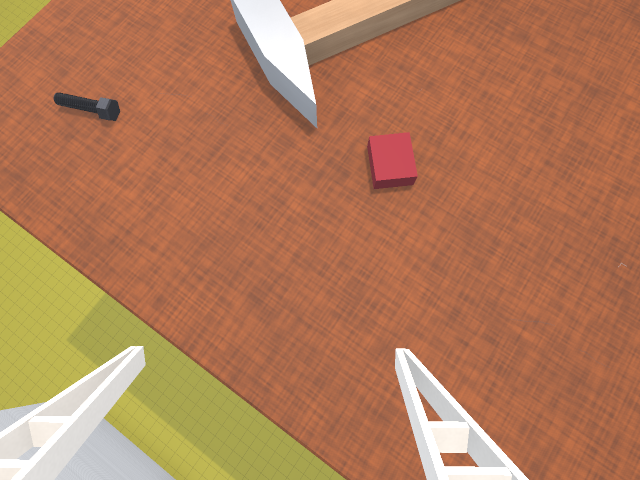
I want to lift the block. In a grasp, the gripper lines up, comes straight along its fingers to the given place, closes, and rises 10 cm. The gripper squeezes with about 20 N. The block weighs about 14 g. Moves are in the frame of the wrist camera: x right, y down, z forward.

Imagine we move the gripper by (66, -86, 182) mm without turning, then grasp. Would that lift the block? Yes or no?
Yes

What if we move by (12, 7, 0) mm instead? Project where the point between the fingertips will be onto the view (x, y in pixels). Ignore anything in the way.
(313, 381)

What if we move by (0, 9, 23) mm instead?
(278, 363)

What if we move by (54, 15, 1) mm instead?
(472, 411)

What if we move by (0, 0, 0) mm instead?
(269, 356)
